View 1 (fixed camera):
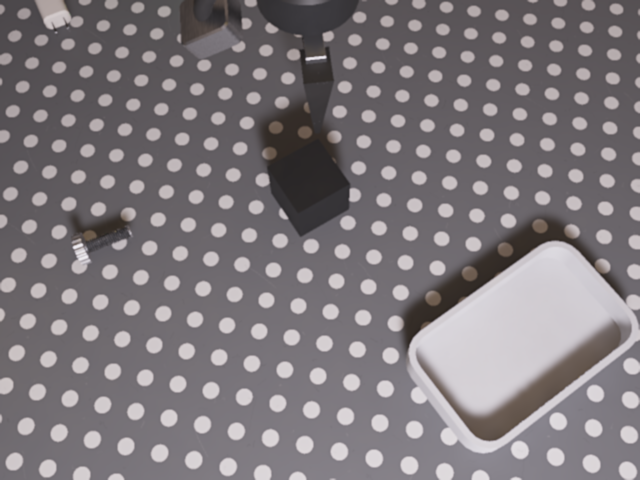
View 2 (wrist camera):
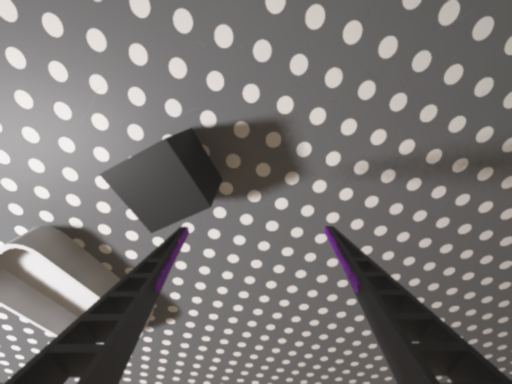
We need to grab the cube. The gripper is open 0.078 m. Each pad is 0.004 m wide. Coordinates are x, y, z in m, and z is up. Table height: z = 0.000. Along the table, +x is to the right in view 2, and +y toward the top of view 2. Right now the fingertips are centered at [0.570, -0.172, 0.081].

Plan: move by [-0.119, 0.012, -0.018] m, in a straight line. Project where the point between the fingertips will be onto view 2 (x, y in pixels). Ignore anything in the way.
[67, 196]

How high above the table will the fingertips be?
0.063 m

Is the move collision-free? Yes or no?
Yes
